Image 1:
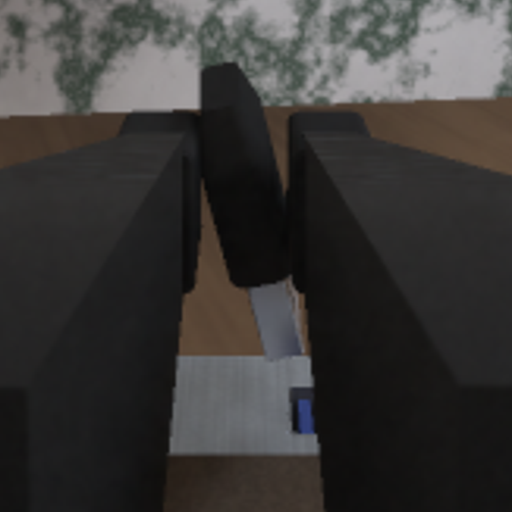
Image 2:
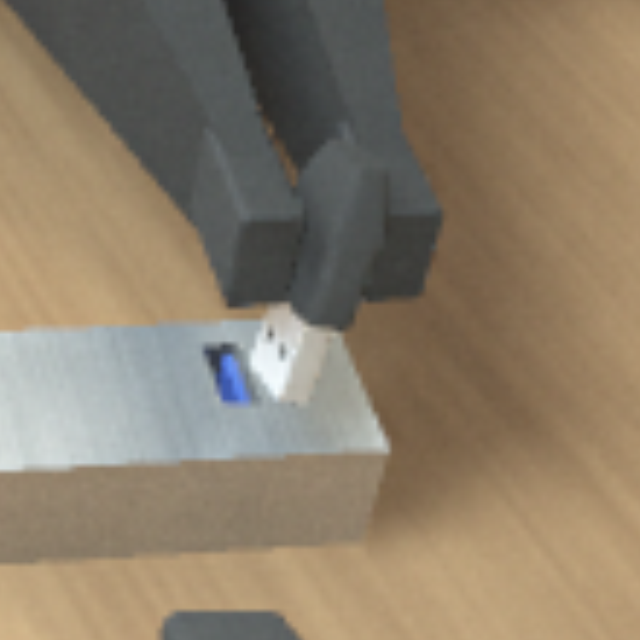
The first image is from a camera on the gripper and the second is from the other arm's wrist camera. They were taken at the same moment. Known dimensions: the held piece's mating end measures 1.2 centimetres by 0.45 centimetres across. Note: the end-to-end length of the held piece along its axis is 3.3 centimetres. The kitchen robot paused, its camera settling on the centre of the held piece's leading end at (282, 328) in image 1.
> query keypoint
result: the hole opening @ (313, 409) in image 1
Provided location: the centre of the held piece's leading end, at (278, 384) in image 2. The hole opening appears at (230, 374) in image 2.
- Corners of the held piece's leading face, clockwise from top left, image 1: (261, 303), (297, 296), (304, 355), (266, 363)
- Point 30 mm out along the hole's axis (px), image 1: (316, 149)
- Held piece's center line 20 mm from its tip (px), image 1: (245, 185)
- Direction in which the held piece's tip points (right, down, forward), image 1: [0.22, 0.89, 0.41]
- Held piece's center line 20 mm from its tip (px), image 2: (325, 247)
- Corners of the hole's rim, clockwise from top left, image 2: (201, 345), (237, 344), (260, 404), (223, 406)
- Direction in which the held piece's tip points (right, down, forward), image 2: [-0.25, 0.87, 0.44]
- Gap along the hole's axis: 6 mm
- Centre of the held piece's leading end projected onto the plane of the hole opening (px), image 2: (270, 418)
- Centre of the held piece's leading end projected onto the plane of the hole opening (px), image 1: (282, 378)
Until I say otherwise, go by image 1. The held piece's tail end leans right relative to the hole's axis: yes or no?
No
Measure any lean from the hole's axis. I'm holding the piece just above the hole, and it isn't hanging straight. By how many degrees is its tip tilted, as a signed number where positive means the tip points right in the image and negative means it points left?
12°
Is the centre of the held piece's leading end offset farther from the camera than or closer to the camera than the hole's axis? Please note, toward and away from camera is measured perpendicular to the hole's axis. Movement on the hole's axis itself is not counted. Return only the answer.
Farther
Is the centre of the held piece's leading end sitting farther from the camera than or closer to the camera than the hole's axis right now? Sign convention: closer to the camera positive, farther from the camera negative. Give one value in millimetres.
-9
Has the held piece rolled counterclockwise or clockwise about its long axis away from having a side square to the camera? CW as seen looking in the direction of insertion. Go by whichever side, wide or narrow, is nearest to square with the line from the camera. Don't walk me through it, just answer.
Clockwise
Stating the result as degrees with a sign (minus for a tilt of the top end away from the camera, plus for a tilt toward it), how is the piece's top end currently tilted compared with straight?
+17°
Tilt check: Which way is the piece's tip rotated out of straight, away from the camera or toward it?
The tip is rotated 17° away from the camera.
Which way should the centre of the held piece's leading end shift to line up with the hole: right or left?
Right
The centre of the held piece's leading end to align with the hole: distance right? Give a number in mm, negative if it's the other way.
4
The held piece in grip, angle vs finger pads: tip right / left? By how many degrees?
13° right
